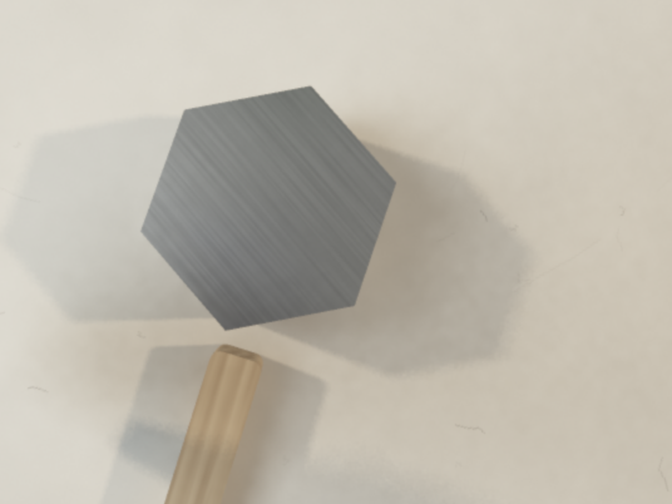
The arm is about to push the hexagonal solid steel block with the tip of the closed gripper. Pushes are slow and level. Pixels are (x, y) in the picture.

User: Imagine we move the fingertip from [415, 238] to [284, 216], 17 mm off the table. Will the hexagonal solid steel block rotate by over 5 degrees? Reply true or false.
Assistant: false

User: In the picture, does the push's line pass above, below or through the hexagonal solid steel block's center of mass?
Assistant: Through it

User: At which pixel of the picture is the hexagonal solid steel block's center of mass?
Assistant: [270, 213]
